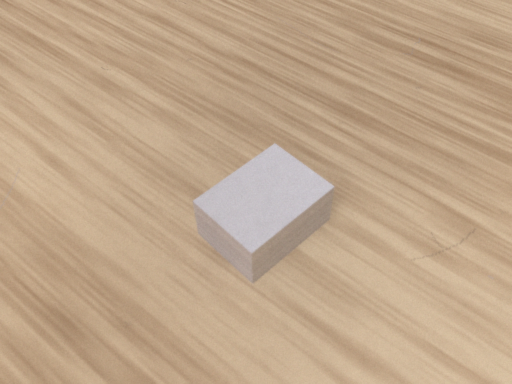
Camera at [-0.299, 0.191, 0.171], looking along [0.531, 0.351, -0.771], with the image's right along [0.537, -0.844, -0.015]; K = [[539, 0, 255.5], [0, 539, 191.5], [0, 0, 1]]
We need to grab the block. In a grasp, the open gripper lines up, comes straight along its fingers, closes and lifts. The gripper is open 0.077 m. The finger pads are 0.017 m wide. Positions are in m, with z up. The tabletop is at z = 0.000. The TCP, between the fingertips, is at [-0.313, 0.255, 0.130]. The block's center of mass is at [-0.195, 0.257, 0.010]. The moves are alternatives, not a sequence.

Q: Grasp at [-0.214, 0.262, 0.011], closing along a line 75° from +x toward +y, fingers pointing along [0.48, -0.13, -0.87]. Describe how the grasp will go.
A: It's held firmly, and lifts cleanly.

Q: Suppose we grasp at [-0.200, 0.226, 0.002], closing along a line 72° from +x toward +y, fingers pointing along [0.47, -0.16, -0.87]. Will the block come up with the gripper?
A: No

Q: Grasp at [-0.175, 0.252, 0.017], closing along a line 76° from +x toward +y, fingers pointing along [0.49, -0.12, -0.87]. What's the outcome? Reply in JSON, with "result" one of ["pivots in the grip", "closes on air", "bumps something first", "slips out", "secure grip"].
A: {"result": "secure grip"}

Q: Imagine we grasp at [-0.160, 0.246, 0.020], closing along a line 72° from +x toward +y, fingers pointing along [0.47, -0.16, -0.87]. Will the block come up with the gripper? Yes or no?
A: No

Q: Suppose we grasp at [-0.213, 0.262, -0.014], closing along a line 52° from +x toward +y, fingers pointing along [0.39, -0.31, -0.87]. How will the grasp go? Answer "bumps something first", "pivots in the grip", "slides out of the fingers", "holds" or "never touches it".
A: bumps something first

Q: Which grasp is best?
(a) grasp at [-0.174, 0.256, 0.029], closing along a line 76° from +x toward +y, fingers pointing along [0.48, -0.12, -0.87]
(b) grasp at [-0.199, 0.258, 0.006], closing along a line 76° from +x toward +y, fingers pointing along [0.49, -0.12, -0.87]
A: (b)
